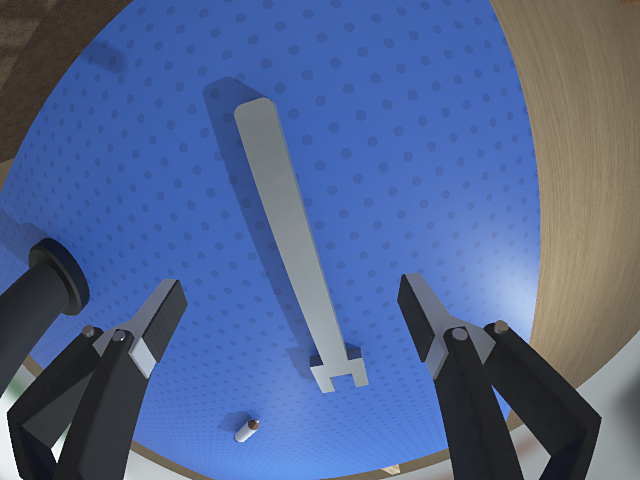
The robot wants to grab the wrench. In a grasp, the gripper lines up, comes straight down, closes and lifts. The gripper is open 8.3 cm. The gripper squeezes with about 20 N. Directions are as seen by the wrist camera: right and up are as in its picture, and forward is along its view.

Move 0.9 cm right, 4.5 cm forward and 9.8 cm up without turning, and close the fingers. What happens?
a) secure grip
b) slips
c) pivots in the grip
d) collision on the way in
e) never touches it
d

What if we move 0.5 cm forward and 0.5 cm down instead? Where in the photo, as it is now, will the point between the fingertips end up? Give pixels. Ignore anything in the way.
(289, 303)

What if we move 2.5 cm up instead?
(287, 224)
